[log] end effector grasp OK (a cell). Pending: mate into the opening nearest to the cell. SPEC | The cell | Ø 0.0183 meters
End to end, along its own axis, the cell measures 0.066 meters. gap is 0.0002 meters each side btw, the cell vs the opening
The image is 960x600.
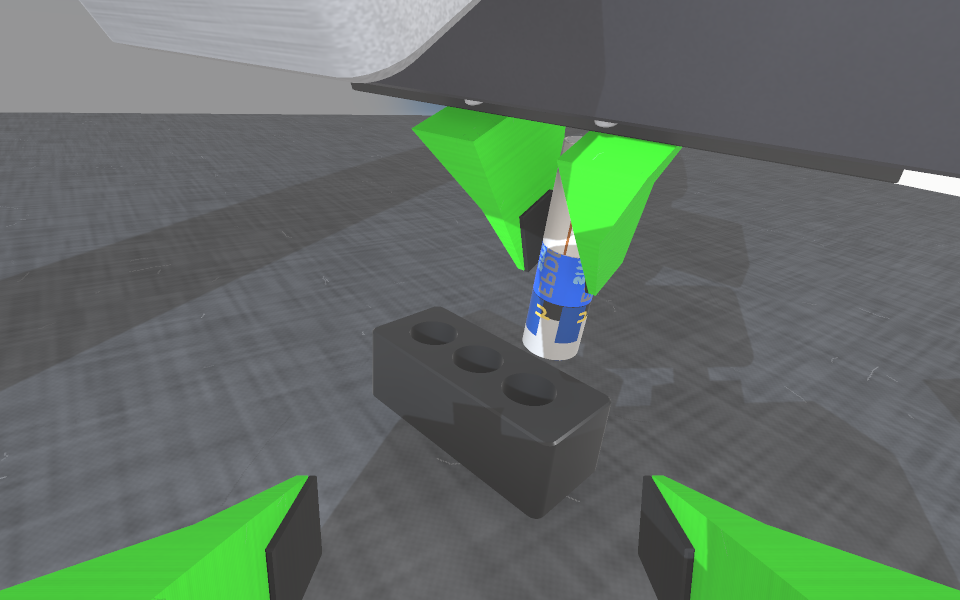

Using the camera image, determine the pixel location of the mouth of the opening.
(529, 388)
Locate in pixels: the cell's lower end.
(549, 344)
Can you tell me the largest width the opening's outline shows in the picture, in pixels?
56 px
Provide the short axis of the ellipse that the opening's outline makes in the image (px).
32 px
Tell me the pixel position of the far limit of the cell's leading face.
(551, 330)
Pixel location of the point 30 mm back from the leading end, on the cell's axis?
(569, 261)
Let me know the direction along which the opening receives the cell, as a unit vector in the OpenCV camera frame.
[-0.08, 0.90, 0.43]
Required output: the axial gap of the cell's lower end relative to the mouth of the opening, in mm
15.4 mm
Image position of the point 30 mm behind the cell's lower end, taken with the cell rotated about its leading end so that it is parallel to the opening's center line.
(563, 259)
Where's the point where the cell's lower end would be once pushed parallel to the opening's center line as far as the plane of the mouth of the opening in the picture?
(543, 383)
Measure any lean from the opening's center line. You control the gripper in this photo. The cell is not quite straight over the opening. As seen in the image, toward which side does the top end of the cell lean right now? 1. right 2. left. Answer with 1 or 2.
1
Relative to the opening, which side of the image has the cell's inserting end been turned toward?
Left
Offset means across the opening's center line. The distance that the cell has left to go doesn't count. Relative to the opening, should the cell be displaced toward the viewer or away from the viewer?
Toward the viewer
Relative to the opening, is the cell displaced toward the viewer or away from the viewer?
Away from the viewer
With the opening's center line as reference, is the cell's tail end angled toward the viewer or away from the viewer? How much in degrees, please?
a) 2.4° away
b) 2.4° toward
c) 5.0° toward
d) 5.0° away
b
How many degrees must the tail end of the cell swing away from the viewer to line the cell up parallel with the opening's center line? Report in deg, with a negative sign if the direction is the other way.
2.4
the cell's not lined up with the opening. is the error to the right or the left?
to the right
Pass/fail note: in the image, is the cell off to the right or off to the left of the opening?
Off to the right
